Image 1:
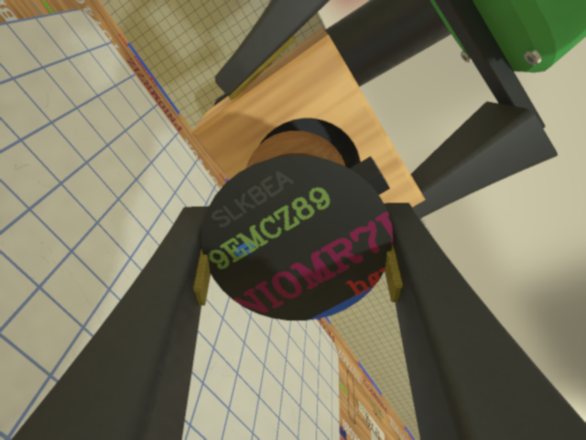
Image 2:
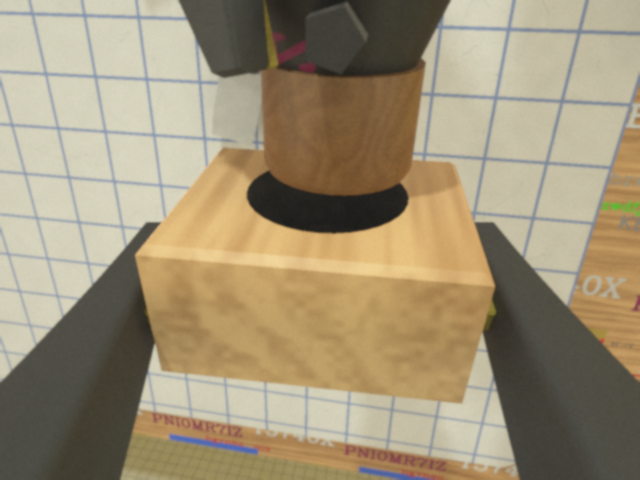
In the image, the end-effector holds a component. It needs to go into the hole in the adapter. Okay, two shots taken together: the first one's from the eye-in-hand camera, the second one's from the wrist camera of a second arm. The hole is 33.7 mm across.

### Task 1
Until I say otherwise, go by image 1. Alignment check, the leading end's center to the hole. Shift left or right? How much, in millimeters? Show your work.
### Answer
Leading end at (295, 179), hole at (306, 172)
Gap along the axis ≈ 5.1 mm
Pushed straight in, it lands at (295, 173)
Its miss has a component of 10.9 px left
Scale that way ≈ 3.23 px/mm
Offset = 10.9 / 3.23 = 3.4 mm
Answer: 3.4 mm right
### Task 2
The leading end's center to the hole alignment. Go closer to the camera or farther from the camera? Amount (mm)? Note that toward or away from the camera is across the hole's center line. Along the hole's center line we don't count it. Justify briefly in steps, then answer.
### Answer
Image 1: leading end at (295, 179), hole at (306, 172)
Image 2: leading end at (337, 164), hole at (327, 191)
Let g be the gap along the axis, d the offset away from image 1's camera, and s the offset to the right in image 1
s ≈ -3.4 mm
In image 1 it looks 1.8 mm out along the axis: 0.36 g + 0.93 d + 0.03 s = 1.8
In image 2 it looks 5.8 mm out along the axis: 0.9 g + 0.26 d - 0.36 s = 5.8
Solving: g = 5.1 mm, d = 0.1 mm
Answer: 0.1 mm closer
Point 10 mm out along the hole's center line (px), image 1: (307, 184)
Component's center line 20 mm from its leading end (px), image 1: (296, 208)
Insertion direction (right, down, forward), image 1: [0.00, -0.46, 0.89]
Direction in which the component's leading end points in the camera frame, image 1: [0.00, -0.46, 0.89]
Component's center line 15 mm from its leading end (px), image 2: (341, 90)
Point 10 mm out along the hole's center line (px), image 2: (329, 146)
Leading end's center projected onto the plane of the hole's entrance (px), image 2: (336, 186)
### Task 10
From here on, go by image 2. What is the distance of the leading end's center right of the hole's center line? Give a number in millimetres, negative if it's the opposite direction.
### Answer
1.8
